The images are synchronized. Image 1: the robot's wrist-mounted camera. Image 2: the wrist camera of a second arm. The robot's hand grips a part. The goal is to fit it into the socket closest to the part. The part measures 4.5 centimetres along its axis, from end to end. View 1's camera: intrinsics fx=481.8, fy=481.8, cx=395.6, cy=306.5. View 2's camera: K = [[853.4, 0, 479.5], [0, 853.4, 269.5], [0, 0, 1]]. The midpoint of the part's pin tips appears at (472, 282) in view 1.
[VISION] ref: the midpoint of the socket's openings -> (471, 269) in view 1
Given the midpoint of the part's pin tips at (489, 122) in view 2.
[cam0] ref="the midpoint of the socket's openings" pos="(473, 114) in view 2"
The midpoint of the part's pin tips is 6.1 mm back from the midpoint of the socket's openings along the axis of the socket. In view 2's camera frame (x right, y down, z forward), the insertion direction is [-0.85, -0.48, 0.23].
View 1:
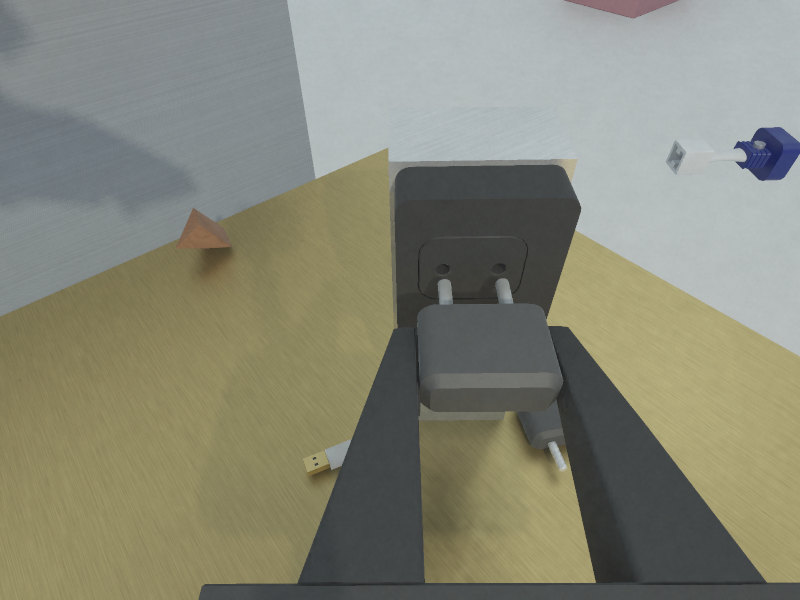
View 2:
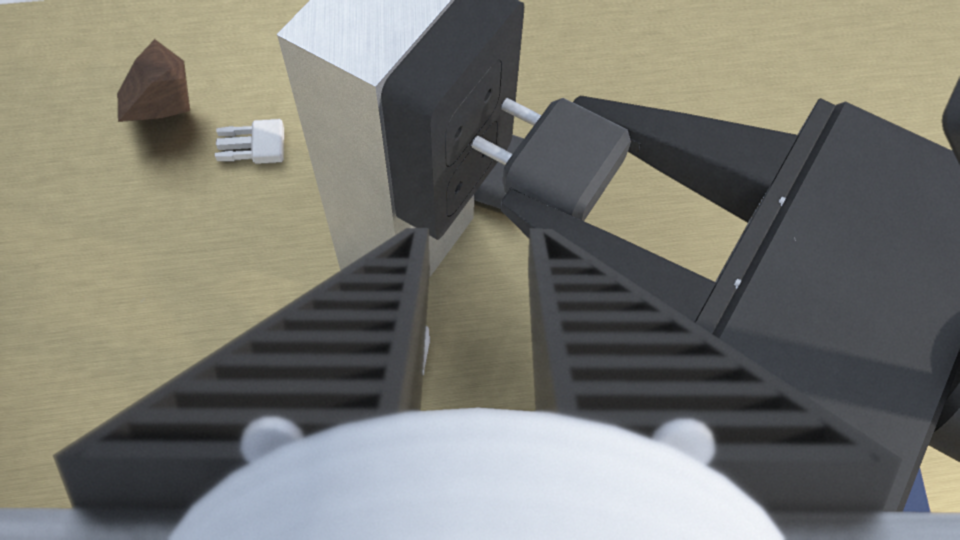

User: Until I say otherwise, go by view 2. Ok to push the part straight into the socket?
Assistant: Yes. It's lined up and straight, so slide it straight in.
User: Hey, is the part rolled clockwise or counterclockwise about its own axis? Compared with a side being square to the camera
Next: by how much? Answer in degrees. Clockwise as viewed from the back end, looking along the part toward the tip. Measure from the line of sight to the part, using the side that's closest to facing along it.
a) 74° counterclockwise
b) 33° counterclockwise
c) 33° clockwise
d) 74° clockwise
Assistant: c
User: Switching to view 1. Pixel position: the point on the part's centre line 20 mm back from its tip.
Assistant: (480, 328)
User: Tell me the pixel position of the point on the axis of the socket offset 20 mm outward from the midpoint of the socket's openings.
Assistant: (477, 313)
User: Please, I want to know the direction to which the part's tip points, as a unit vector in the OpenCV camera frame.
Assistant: [0.00, -0.73, 0.68]
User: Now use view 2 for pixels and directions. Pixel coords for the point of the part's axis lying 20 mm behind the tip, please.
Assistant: (539, 148)
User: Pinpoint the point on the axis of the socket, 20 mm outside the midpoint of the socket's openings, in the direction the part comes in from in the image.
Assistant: (524, 140)
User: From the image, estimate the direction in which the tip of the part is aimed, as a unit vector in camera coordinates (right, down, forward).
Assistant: [-0.85, -0.48, 0.23]
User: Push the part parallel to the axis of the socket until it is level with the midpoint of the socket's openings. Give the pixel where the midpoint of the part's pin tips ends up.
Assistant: (473, 114)
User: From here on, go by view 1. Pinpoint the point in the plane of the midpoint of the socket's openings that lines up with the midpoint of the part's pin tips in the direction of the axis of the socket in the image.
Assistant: (471, 269)
